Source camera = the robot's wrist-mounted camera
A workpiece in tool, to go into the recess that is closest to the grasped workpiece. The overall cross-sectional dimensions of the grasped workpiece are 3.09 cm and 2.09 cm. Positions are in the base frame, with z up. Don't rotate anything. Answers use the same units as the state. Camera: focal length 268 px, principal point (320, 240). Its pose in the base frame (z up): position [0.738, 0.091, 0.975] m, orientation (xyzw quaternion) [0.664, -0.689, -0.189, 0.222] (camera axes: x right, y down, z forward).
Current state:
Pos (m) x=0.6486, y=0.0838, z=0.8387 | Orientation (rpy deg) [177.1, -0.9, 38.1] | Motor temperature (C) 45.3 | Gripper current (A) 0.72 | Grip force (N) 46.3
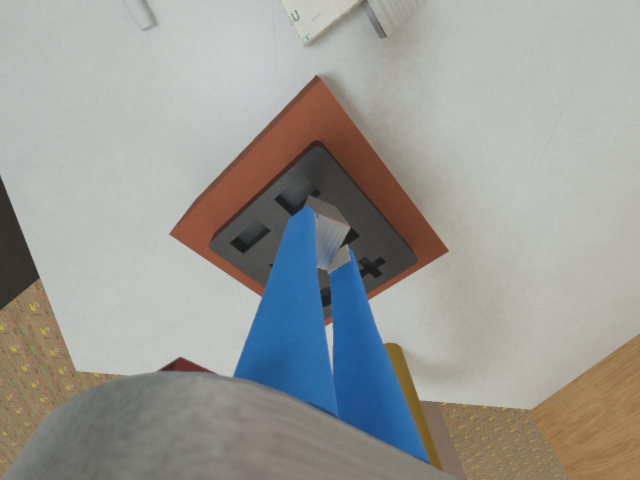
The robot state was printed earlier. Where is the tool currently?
x=0.6486, y=0.0838, z=0.8387
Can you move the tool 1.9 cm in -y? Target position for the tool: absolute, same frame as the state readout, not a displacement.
x=0.6486, y=0.0648, z=0.8387
